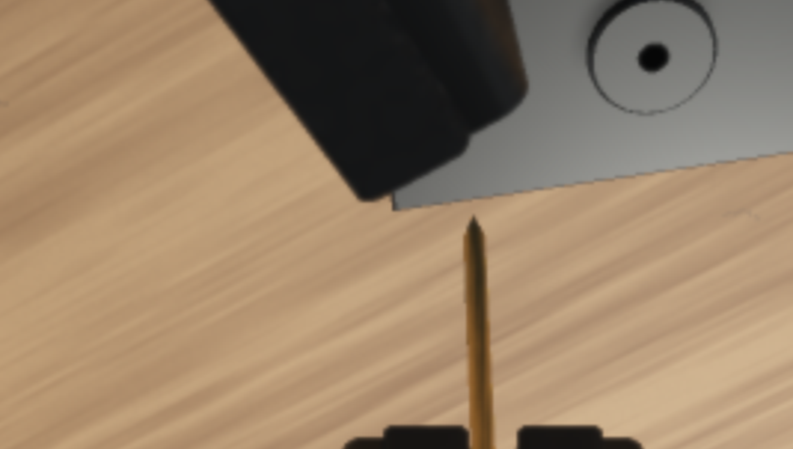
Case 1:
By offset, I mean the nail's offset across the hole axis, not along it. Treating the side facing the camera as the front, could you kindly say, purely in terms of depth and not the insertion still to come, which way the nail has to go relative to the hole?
Toward the front
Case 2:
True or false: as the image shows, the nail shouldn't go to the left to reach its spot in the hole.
True
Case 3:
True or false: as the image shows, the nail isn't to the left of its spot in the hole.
False
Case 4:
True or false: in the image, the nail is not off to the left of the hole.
False
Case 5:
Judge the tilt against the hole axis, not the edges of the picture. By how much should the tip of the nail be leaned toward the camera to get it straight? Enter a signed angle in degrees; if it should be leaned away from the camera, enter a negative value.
-6°
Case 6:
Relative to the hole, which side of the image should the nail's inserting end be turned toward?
Left
